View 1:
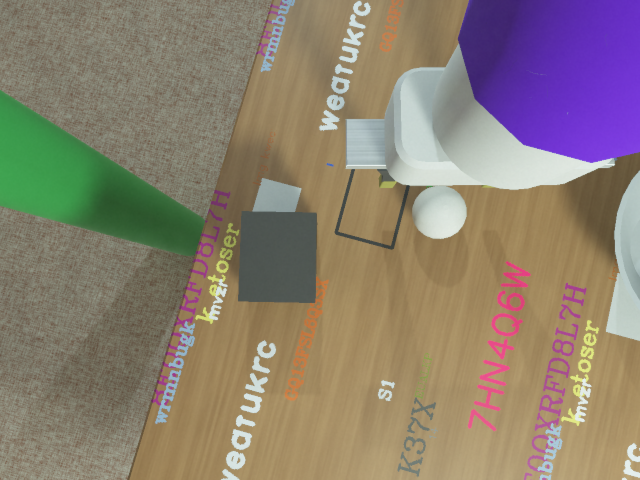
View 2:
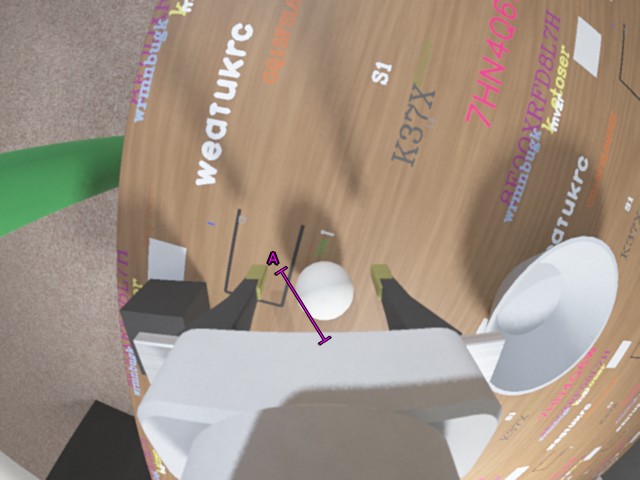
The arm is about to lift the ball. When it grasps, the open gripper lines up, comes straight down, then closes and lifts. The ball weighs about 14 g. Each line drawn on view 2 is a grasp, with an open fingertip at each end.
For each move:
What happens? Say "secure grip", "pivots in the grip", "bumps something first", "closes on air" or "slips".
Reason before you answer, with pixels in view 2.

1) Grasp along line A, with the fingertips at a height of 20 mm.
Open fingertips: [281, 270] and [324, 340]
Way in: clear.
The fingers overlap it by 8 mm from their tips.
They meet a corner or a slope.
That's too steep for friction to hold.
Answer: slips
